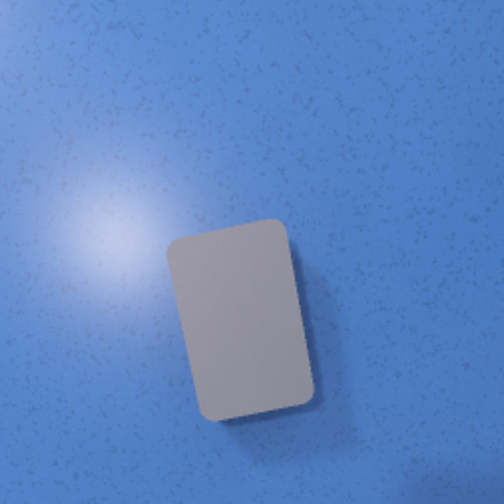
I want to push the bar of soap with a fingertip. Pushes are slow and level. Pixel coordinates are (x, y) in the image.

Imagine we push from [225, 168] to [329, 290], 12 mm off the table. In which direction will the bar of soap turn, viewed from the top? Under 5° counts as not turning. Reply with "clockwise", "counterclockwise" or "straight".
clockwise
